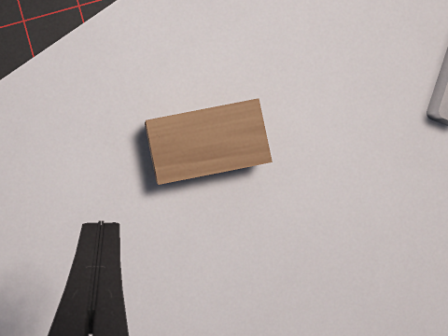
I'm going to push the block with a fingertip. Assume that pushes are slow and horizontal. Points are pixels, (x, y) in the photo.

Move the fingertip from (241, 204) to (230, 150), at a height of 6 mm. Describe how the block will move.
It slides, and turns counterclockwise by about 15° (seen from above).
